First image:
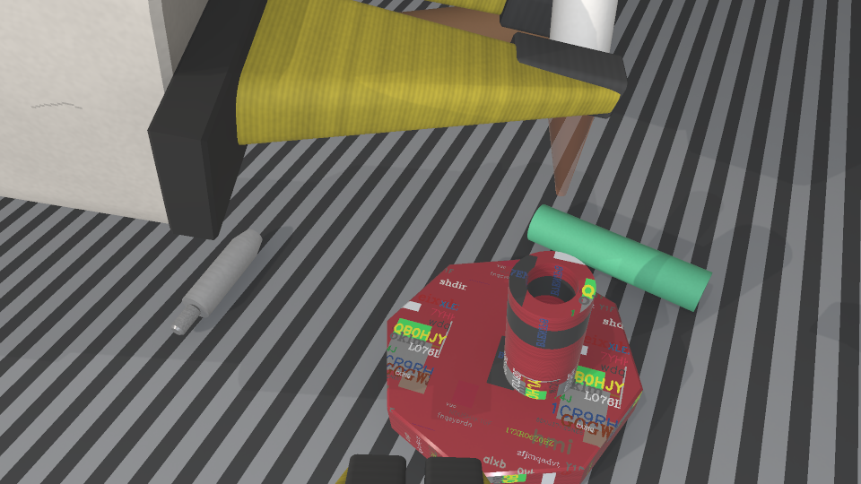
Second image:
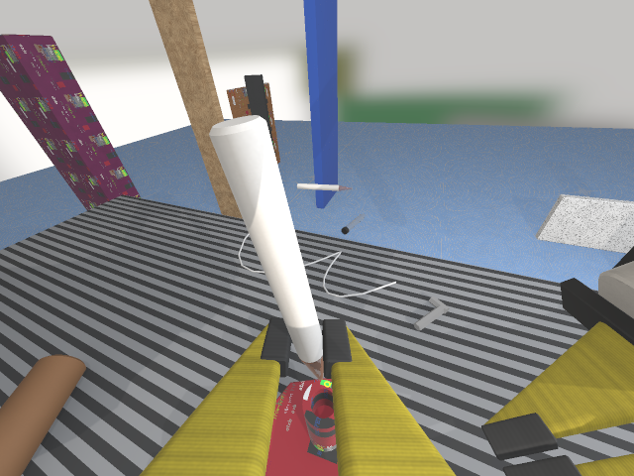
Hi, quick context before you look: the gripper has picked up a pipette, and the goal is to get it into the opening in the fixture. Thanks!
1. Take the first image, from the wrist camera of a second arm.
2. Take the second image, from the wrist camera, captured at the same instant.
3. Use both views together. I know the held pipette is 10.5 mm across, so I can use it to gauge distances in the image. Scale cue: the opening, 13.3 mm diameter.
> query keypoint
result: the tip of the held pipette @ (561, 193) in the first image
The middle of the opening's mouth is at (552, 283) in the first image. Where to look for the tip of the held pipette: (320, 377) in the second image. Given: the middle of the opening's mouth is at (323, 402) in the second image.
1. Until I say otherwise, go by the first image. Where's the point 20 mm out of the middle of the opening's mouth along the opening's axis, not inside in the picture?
(560, 228)
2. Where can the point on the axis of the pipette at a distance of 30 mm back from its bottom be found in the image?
(577, 58)
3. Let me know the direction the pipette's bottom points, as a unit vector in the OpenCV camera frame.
[0.05, 0.73, 0.68]
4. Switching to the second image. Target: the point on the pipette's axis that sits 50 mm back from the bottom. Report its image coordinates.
(296, 305)
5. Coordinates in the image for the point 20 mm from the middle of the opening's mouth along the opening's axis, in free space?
(321, 386)
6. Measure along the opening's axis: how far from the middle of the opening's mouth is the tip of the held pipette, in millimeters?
30.8 mm
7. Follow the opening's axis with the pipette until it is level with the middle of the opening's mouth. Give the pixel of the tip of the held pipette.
(323, 404)
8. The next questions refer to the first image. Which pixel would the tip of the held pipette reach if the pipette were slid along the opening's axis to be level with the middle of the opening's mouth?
(548, 283)
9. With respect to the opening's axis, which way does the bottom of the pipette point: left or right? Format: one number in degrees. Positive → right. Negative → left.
1
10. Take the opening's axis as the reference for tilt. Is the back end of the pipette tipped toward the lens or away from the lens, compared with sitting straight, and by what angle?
Away from the lens, 6°
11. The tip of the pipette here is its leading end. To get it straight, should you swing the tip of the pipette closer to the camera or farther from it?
farther
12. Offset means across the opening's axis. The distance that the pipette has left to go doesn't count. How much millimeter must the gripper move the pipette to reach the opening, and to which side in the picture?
0.9 mm to the right
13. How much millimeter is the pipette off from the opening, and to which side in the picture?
0.9 mm to the left
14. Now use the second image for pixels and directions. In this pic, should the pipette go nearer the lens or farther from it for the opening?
Farther
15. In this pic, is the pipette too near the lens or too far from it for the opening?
Too near
